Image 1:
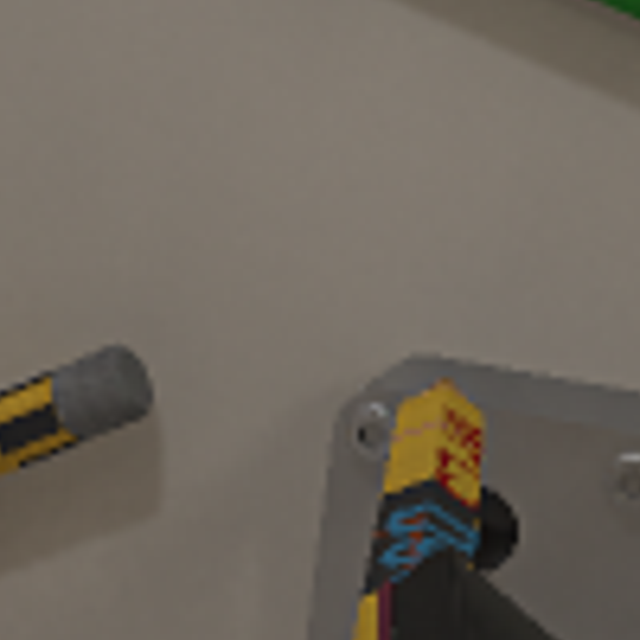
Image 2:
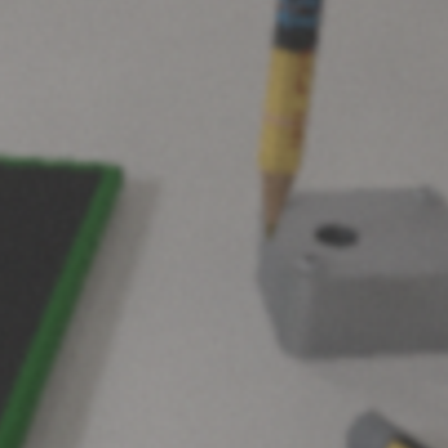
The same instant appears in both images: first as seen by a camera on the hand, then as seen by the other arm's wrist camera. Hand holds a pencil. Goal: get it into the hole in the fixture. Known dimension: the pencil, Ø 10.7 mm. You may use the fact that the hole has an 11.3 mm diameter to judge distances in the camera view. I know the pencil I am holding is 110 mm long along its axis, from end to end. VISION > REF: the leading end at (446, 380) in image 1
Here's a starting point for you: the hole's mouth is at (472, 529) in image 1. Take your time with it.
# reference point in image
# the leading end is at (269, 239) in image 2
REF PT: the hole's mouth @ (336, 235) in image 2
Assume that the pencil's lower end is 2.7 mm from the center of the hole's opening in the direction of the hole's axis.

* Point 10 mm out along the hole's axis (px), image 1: (455, 552)
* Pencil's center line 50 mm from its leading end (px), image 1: (424, 546)
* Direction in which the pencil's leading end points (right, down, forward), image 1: [0.03, -0.19, 0.98]
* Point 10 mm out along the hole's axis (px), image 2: (341, 199)
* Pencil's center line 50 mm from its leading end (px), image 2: (297, 29)
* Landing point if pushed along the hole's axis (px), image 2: (268, 249)
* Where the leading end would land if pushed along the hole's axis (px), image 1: (451, 376)
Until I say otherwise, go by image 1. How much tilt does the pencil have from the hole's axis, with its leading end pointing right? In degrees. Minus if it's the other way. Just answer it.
-10
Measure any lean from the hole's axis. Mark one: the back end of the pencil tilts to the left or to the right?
right
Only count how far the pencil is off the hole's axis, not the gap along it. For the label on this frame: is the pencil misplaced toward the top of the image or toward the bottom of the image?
Top
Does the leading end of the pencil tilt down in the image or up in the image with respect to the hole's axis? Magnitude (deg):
Up, 7 degrees
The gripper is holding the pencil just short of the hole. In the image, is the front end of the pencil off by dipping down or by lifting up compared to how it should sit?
up
